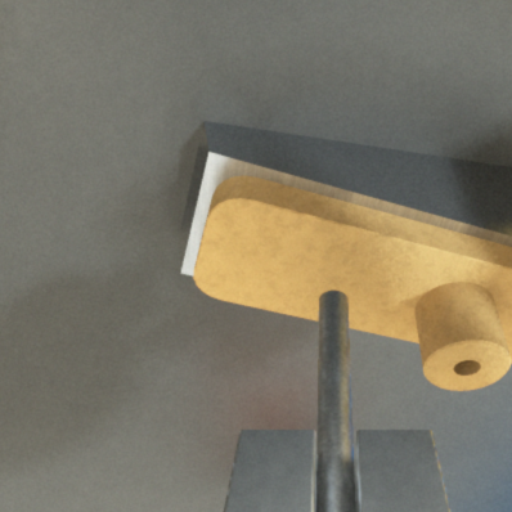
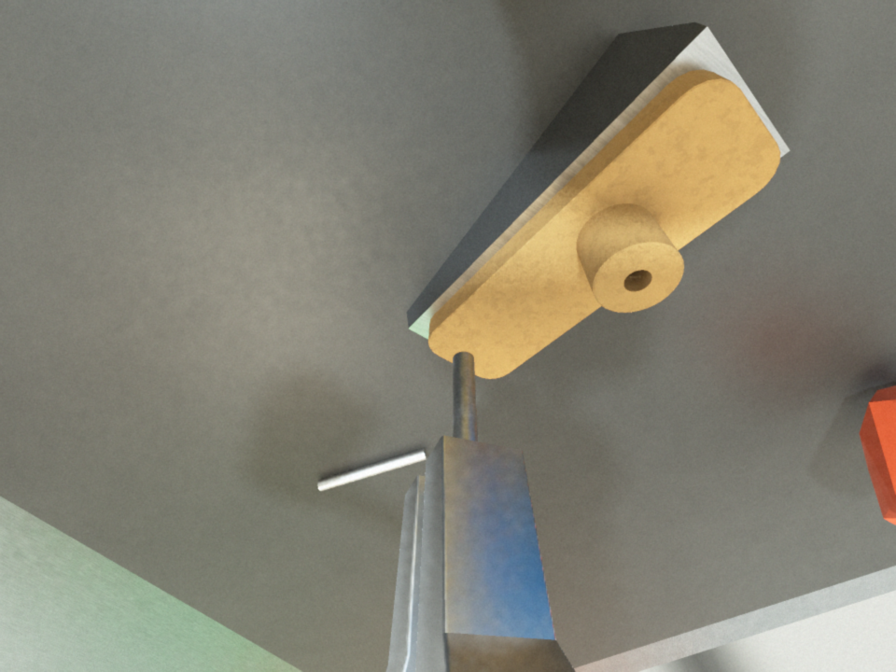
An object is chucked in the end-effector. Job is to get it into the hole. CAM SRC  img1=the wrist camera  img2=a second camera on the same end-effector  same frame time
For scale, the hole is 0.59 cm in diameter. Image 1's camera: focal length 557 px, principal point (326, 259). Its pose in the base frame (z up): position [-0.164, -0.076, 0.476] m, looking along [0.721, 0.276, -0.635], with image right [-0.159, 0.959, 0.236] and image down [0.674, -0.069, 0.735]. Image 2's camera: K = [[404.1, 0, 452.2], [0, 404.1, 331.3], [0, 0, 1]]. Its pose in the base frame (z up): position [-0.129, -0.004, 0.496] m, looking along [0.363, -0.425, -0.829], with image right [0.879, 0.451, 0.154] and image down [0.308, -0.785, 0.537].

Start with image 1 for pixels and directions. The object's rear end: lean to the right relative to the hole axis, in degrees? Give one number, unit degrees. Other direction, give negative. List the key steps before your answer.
Tip at (333, 300)
30 mm back along its center line: (335, 466)
If it were straight, that would be at (335, 466)
The difference has a component of 0.2 px to the left
At about 7.28 px/mm, that's 0.2 / 7.28 = 0.0 mm
Its rear end leans asin(0.0 / 30) = 0° that way
=> 0

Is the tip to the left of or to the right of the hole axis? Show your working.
Tip at (333, 300), hole at (467, 368)
Gap along the axis ≈ 6.3 mm
Pushed straight in, it lands at (333, 274)
Its miss has a component of 119.6 px to the left
Scale that way ≈ 5.01 px/mm
Offset = 119.6 / 5.01 = 23.9 mm
=> Left

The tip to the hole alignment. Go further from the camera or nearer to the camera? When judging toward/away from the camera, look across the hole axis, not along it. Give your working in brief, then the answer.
Image 1: tip at (333, 300), hole at (467, 368)
Image 2: tip at (463, 358), hole at (637, 281)
Let g be the gap along the axis, d the offset away from image 1's camera, and s the offset to the right in image 1
s ≈ -23.9 mm
In image 1 it looks -15.1 mm out along the axis: 0.83 g + 0.55 d + 0.06 s = -15.1
In image 2 it looks -41.2 mm across the axis (right is positive): 0.7 d + 0.72 s = -41.2
Solving: g = 6.2 mm, d = -34.3 mm
=> Further

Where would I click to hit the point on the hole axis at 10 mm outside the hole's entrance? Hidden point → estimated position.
(475, 408)

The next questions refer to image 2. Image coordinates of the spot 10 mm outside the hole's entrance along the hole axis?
(654, 311)

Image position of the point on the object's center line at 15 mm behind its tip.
(464, 411)

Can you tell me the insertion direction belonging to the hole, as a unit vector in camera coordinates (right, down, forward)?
[0.00, -0.70, 0.72]

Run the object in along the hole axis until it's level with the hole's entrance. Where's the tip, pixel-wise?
(462, 339)
